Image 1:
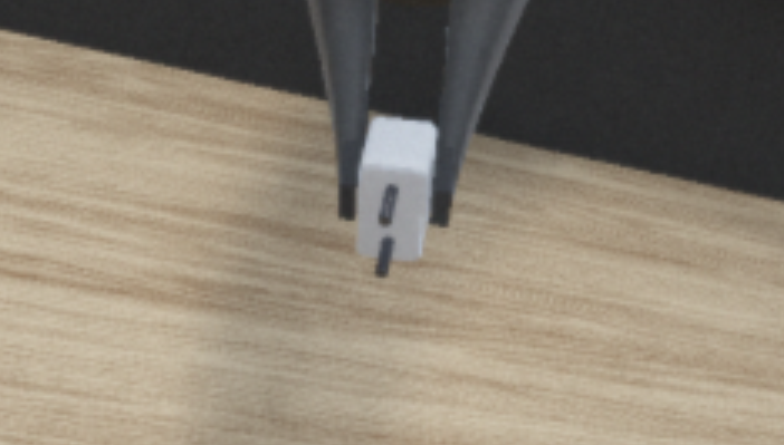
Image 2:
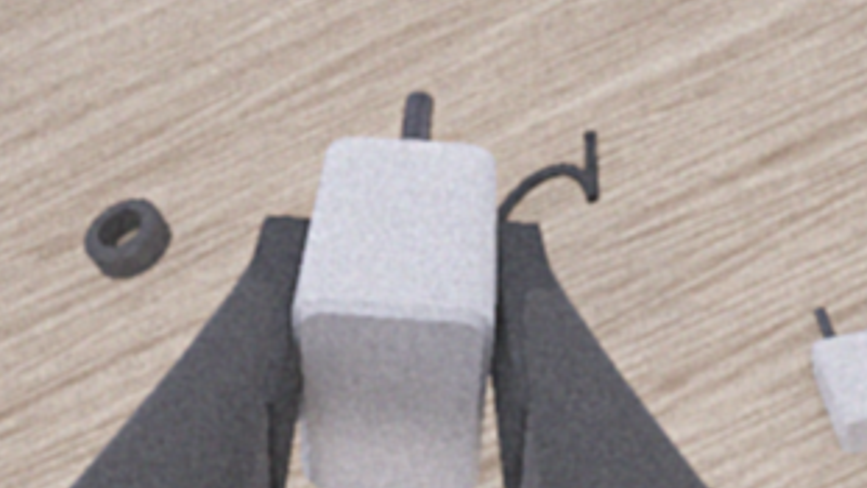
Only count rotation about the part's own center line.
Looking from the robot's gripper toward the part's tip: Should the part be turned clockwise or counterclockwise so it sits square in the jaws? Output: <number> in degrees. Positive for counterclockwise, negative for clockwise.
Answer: 0
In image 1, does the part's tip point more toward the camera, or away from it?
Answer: Toward
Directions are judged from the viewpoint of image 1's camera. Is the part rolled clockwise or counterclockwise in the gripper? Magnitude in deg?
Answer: 0°
